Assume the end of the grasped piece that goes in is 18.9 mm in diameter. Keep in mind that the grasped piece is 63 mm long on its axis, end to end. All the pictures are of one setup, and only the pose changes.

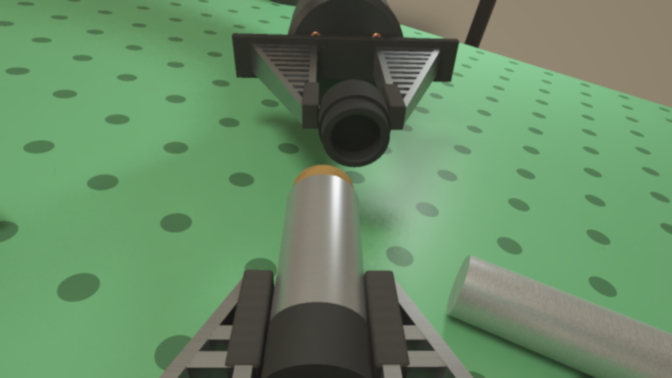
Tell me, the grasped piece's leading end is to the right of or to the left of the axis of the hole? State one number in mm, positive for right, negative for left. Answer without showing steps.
-12.5

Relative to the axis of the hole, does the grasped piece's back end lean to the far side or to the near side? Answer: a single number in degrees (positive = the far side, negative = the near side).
+2.5
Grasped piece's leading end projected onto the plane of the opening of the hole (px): (323, 135)
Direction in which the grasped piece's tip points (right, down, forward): [0.00, -0.63, 0.78]

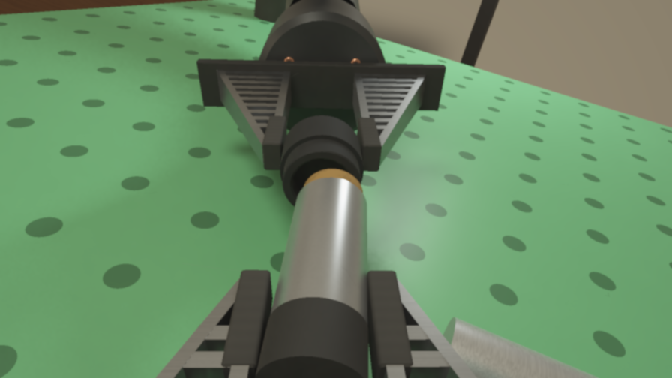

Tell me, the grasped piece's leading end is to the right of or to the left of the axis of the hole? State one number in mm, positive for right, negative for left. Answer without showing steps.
+3.6

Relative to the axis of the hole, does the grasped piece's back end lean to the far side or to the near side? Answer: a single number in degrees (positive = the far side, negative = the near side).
+1.5
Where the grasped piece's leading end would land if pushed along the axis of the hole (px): (332, 179)
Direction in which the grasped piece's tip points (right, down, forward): [0.06, -0.59, 0.81]

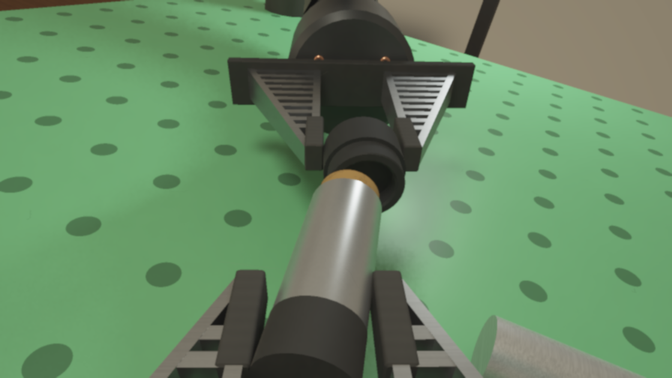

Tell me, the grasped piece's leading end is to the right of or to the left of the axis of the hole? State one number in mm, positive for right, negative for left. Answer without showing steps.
-5.8
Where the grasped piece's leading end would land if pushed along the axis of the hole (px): (347, 177)
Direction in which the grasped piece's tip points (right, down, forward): [0.17, -0.58, 0.80]

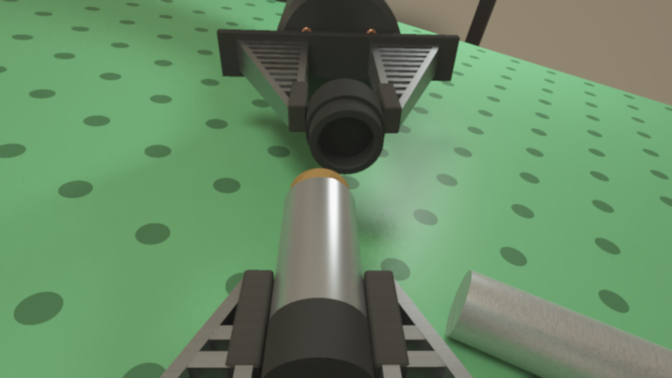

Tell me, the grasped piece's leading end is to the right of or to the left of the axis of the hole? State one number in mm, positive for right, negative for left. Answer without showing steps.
-9.5

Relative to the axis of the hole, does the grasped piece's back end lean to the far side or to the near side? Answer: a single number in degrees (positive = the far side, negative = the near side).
0.0
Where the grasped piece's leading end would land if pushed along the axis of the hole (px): (320, 156)
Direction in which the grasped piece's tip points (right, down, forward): [-0.02, -0.60, 0.80]

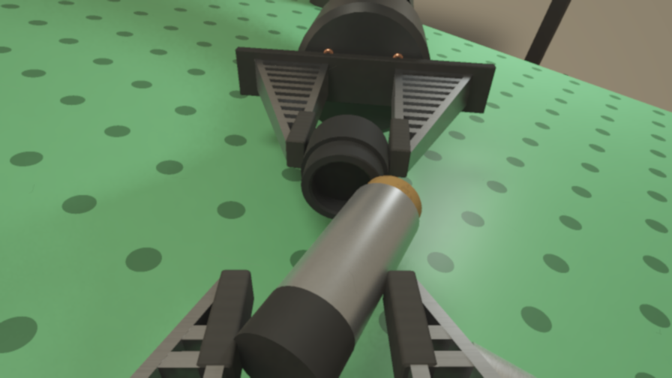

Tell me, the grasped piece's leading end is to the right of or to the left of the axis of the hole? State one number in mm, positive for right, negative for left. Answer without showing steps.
+16.3
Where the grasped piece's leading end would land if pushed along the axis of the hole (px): (393, 194)
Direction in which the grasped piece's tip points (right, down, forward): [0.46, -0.52, 0.72]

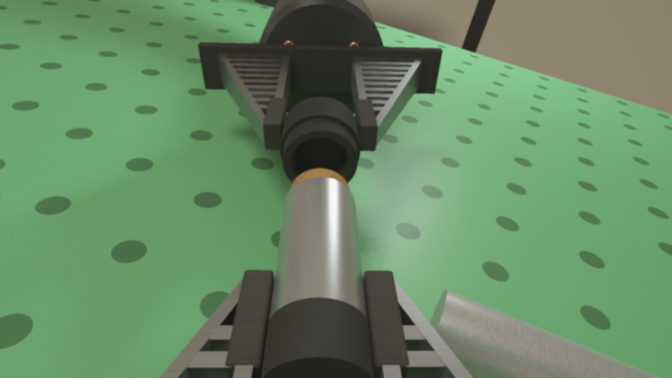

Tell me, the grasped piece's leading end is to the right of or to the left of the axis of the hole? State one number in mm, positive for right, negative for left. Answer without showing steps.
0.0

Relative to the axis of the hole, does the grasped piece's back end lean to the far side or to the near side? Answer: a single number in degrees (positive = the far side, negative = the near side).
0.0
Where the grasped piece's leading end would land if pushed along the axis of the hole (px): (320, 163)
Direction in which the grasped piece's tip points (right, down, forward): [-0.02, -0.59, 0.80]

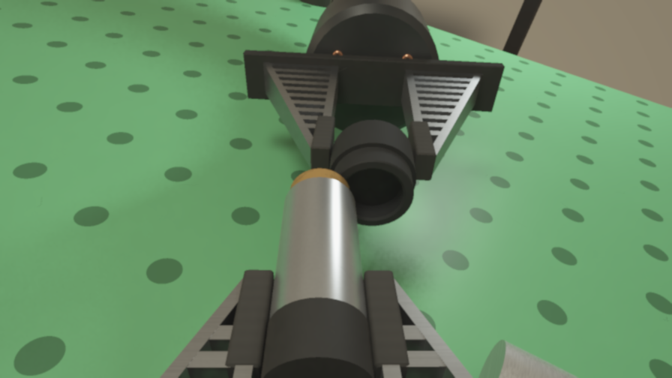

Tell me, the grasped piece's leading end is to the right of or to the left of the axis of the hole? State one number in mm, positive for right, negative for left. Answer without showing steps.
-16.6

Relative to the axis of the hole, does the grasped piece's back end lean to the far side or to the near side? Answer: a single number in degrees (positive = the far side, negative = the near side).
-0.9
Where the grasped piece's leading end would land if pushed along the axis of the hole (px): (320, 189)
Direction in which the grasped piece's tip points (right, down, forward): [-0.02, -0.59, 0.80]

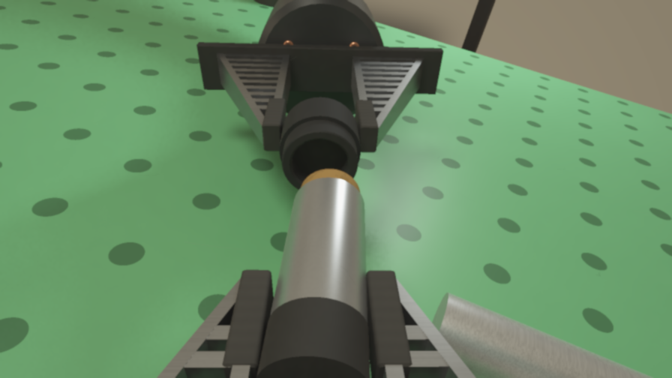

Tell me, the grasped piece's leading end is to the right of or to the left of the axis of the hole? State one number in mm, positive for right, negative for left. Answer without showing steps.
+3.3

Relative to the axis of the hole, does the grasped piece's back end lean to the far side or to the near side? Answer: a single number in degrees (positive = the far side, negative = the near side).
-0.3
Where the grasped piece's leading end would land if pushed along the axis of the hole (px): (329, 167)
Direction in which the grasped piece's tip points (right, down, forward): [0.04, -0.59, 0.81]
